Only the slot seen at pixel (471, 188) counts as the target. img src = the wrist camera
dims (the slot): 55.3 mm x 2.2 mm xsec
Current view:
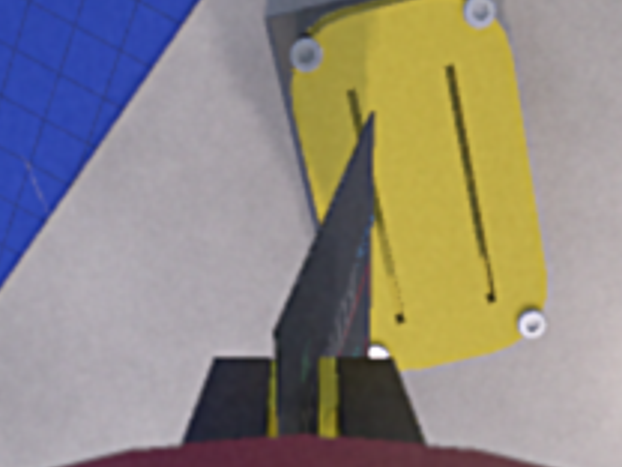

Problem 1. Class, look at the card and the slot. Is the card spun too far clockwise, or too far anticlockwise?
clockwise

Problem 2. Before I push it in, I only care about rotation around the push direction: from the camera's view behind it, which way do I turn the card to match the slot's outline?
Counterclockwise

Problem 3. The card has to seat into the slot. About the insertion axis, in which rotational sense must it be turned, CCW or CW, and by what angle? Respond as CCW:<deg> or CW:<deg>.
CCW:13

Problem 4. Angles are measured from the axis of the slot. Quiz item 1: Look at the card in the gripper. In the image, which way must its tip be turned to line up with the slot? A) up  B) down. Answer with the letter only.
B

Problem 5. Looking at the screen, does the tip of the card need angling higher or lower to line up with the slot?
Lower

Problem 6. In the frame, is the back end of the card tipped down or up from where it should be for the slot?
down

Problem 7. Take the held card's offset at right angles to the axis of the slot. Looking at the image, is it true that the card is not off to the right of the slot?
Yes

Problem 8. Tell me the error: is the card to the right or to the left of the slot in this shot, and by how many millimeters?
To the left, 24.5 millimeters

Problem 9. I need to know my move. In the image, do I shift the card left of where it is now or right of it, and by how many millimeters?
Right of it, 24.5 mm

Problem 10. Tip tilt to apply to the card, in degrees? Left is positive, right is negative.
+11°

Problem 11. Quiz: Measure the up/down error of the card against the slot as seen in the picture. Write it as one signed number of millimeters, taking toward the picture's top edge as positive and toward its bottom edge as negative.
-4.9 mm

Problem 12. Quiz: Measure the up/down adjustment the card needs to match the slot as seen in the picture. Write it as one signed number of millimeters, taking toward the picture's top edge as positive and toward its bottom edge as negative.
+4.9 mm
